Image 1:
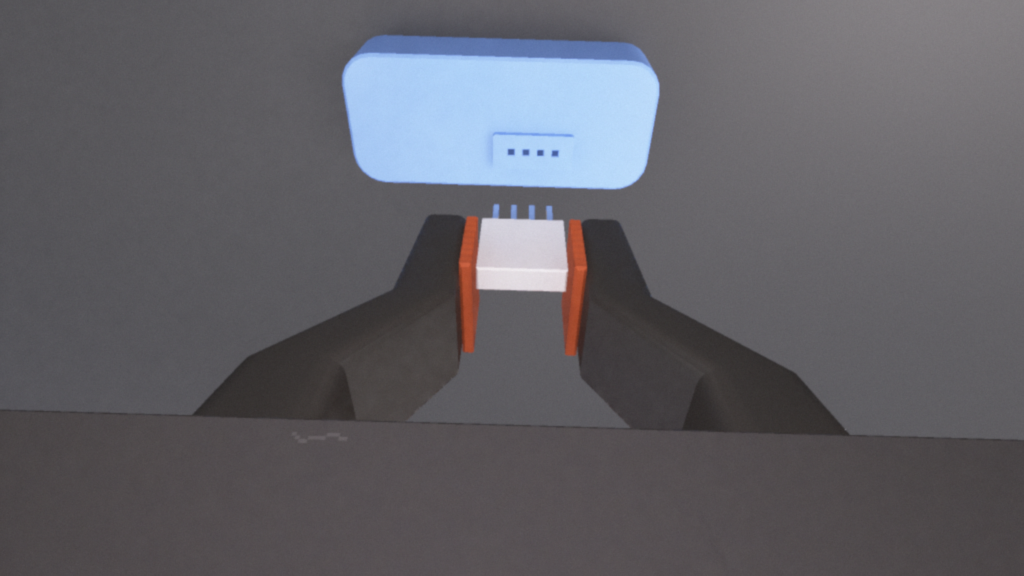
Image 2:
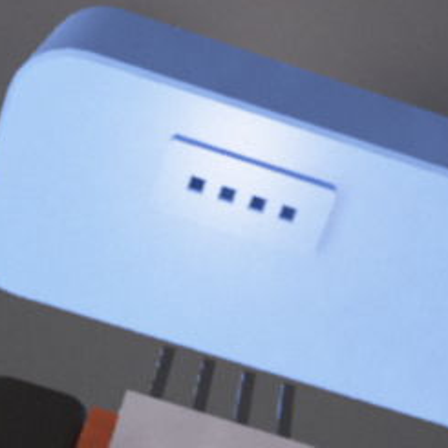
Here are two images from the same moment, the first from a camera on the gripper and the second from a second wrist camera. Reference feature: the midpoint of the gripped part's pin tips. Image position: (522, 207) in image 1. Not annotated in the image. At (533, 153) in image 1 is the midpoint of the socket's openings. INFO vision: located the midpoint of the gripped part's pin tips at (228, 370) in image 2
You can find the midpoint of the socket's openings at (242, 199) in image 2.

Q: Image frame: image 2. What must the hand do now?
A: Move the gripped part 2.0 mm left and 0.8 mm toward the camera. Then guide it straight in.
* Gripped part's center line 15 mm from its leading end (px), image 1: (522, 249)
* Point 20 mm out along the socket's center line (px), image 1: (533, 193)
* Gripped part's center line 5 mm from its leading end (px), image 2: (219, 411)
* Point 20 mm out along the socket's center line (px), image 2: (217, 306)
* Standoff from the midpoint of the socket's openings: 27.3 mm
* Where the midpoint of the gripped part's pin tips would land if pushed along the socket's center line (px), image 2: (259, 209)
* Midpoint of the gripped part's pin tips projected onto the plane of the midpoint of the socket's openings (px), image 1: (524, 150)
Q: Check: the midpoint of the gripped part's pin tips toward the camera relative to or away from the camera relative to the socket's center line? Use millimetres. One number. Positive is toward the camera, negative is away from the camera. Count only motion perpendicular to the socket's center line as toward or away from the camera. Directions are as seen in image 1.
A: 0.6
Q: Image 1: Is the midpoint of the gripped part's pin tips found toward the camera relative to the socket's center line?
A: Yes
